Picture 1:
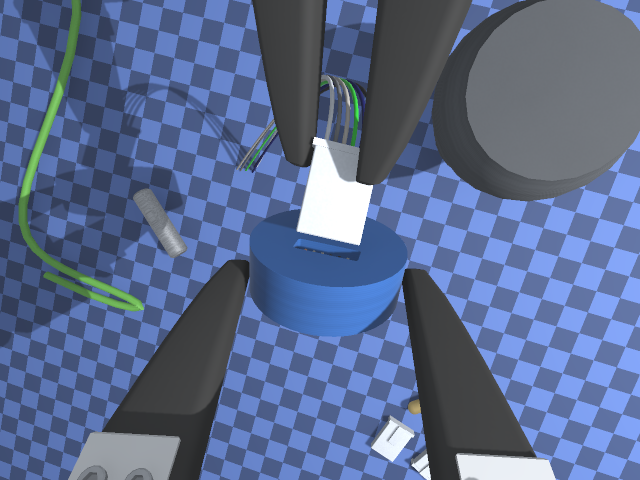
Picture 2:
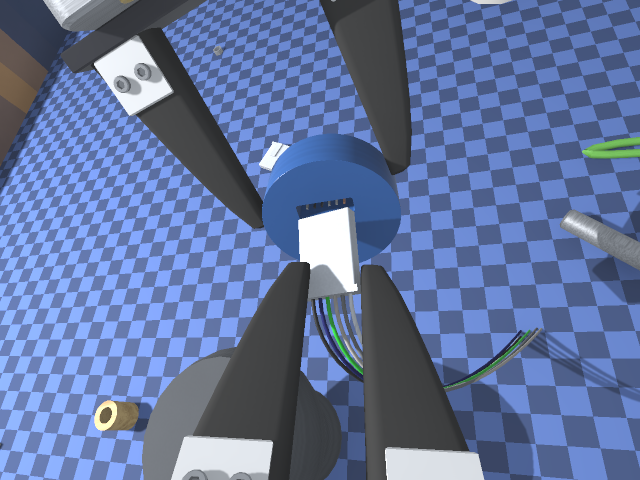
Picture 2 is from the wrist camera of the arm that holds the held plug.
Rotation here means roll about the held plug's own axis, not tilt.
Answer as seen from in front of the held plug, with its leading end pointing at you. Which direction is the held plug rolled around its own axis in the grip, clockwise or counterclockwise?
clockwise
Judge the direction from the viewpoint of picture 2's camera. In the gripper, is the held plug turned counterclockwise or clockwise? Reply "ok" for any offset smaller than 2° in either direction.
counterclockwise
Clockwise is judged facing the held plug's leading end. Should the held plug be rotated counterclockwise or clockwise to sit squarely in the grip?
counterclockwise
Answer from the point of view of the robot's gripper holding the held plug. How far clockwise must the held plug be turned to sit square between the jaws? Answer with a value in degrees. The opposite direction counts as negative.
+26.9
